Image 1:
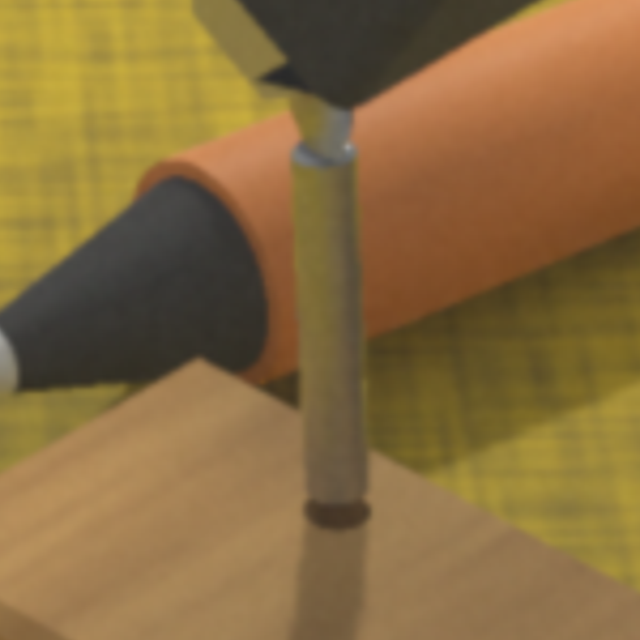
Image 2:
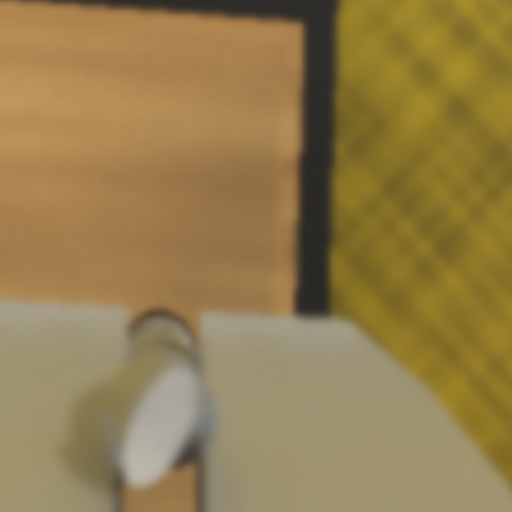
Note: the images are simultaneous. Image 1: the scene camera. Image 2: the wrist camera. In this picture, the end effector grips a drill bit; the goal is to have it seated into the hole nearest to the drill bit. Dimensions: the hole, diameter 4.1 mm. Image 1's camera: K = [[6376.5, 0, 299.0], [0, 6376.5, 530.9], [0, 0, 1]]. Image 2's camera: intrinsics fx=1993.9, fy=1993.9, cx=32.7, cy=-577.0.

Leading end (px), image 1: (337, 492)
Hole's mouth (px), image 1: (336, 510)
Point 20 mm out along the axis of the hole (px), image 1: (348, 223)
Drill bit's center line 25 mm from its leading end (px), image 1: (322, 116)
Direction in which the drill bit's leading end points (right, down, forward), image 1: [0.04, 0.85, 0.52]
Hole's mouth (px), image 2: (159, 349)
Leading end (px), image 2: (159, 352)
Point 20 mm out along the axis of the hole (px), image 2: (156, 411)
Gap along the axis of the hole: 1.3 mm
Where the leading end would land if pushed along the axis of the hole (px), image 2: (159, 349)
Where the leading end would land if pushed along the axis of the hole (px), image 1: (336, 510)

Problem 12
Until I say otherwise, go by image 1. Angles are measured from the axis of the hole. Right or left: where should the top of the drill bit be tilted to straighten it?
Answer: right

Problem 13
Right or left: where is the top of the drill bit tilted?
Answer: left

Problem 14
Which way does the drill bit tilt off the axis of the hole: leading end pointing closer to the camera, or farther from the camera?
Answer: Closer
